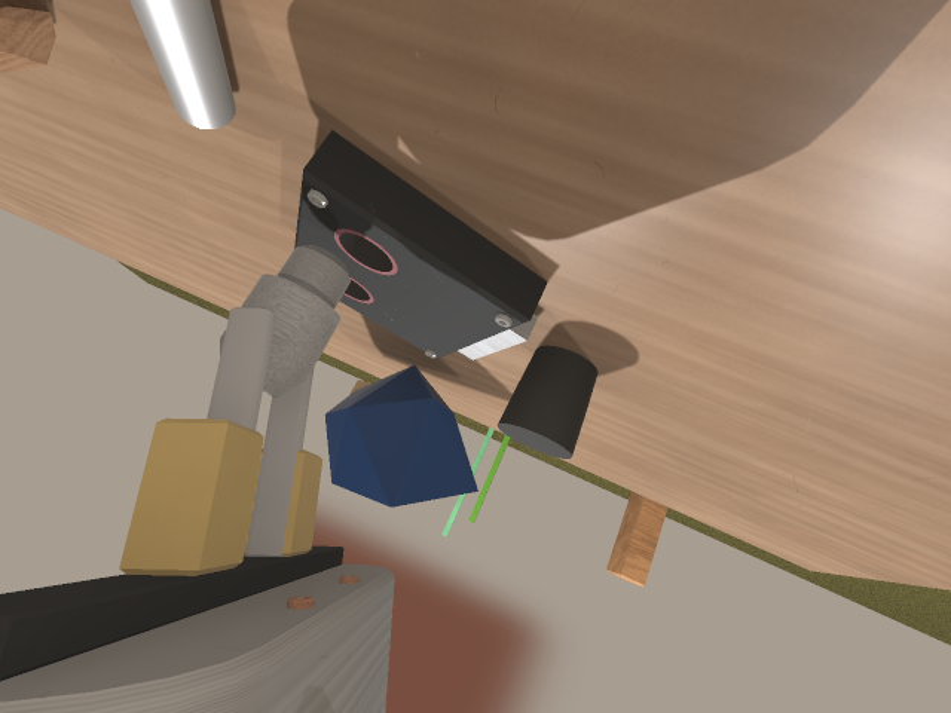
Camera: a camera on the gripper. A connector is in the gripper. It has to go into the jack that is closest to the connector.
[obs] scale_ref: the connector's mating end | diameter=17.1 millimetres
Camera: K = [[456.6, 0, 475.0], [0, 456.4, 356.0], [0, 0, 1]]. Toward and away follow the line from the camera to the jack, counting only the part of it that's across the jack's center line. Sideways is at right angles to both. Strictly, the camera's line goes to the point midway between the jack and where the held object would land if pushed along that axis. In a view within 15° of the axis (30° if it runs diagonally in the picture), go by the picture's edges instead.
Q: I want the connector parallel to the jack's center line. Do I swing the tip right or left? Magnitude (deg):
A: 1° right

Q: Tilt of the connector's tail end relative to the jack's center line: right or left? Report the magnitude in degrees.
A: 1° right
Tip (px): (327, 259)
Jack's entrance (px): (366, 253)
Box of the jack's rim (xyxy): [339, 232, 392, 271]
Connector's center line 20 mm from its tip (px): (290, 318)
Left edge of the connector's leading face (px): (307, 247)
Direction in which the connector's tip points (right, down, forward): [0.40, -0.87, 0.30]
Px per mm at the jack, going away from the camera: 1.3
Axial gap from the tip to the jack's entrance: 8 mm
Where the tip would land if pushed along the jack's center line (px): (342, 236)
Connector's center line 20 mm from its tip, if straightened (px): (289, 317)
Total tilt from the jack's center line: 1°
